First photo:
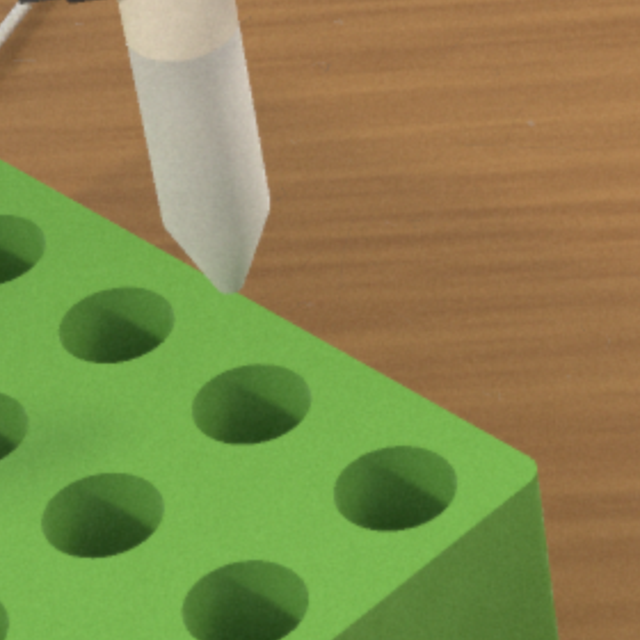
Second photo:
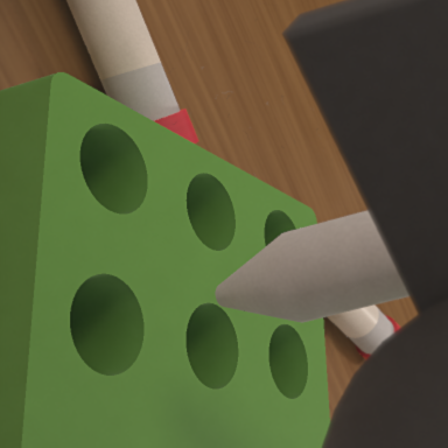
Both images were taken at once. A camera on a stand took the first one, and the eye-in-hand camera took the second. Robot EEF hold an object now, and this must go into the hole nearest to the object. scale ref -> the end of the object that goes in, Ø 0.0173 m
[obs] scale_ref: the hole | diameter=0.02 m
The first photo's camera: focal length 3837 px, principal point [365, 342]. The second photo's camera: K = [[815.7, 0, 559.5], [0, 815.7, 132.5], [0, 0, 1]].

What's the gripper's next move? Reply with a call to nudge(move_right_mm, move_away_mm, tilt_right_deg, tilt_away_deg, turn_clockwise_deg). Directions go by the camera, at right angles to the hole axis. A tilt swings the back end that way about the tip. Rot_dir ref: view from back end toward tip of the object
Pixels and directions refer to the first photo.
nudge(-0.2, -0.5, 0, 0, 0)
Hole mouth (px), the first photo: [251, 403]
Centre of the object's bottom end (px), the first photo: [230, 285]
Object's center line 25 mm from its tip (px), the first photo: [207, 163]
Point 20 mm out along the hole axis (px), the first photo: [234, 311]
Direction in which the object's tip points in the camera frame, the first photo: [0.12, 0.76, 0.64]
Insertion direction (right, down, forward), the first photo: [0.12, 0.76, 0.64]
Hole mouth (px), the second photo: [109, 323]
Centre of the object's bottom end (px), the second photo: [222, 295]
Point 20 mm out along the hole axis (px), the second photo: [199, 300]
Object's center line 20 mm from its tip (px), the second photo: [317, 271]
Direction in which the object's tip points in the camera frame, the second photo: [-0.96, 0.26, 0.14]
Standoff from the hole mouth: 25 mm
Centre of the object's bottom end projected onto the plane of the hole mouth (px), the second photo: [107, 325]
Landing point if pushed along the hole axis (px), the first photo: [252, 401]
